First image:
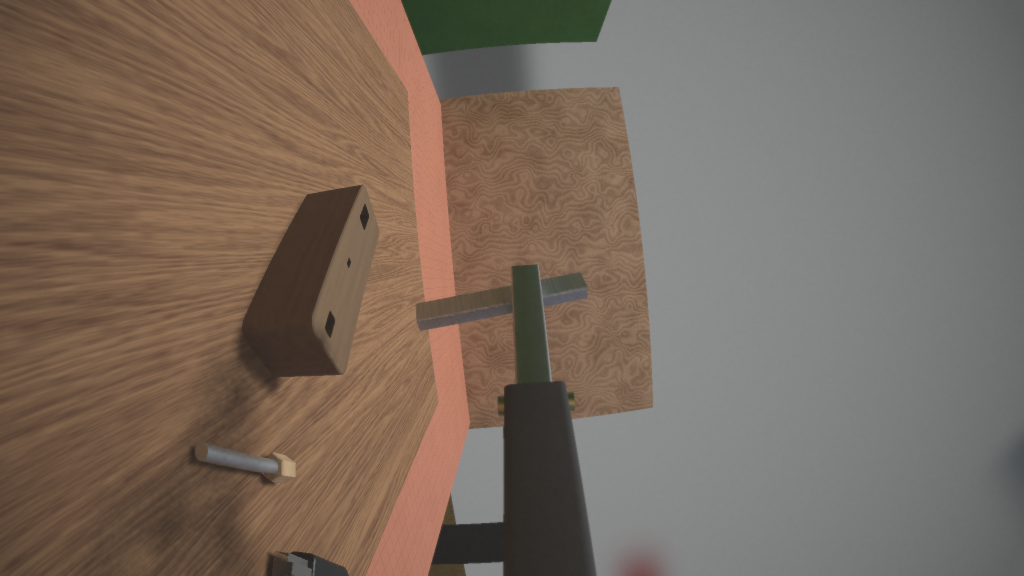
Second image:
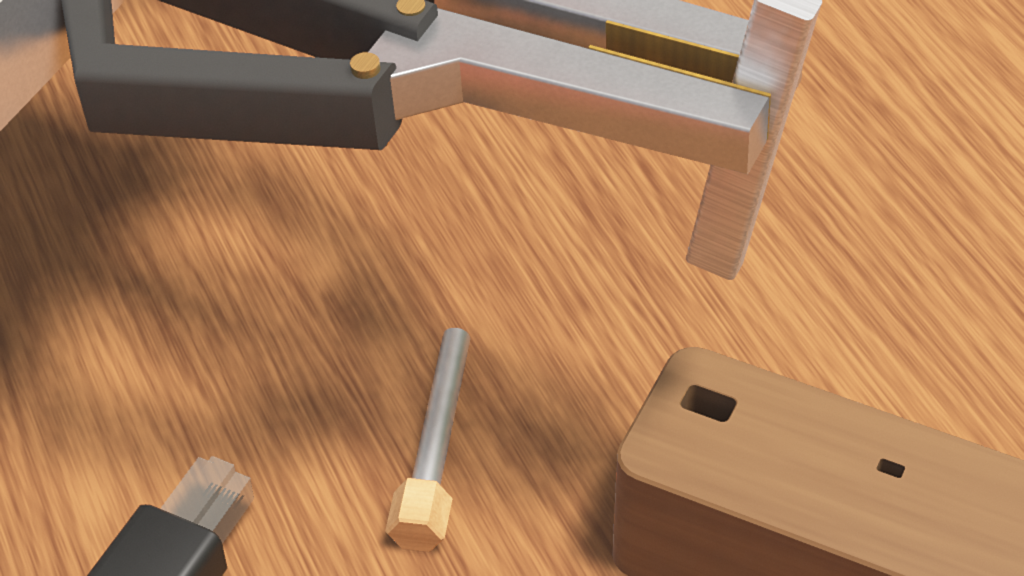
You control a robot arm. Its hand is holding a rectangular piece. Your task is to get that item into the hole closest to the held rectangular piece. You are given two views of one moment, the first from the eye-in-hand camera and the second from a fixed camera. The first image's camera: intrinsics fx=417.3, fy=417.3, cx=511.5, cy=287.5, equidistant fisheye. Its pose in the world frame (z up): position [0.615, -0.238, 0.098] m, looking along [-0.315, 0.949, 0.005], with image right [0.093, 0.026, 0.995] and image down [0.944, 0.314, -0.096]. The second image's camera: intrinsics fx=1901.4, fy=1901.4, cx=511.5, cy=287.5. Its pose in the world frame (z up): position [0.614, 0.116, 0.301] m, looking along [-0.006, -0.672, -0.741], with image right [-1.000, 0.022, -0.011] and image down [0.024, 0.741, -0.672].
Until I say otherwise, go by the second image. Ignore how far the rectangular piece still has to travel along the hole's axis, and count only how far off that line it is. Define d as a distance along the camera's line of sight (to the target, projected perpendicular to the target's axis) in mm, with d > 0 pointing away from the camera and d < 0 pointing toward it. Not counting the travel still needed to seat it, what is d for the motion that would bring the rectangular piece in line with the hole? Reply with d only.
-3
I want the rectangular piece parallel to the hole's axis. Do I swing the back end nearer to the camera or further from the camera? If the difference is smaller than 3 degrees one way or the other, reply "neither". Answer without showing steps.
neither
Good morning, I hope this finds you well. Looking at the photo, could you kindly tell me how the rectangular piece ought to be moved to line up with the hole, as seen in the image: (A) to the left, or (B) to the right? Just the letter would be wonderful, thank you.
B
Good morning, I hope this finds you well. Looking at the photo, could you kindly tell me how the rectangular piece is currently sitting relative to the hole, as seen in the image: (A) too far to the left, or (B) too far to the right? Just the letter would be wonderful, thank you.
A
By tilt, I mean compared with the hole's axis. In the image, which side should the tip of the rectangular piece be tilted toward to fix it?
Right
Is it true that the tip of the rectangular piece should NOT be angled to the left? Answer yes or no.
yes
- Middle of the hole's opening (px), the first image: x=330, y=324
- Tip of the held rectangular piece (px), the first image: x=418, y=317
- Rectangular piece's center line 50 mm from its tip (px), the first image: x=560, y=289
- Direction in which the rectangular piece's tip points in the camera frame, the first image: [-0.98, 0.19, -0.08]
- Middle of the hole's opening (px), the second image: x=708, y=402
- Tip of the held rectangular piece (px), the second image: x=714, y=260
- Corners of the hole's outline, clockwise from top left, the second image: x=691, y=382, x=738, y=399, x=726, y=423, x=678, y=406
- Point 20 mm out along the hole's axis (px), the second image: x=716, y=330
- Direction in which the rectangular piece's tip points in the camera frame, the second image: [-0.10, 0.64, 0.76]
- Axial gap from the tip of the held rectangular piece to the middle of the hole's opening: 35 mm
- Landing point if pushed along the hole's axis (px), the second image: x=701, y=390
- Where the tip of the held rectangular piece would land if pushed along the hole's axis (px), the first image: x=326, y=325
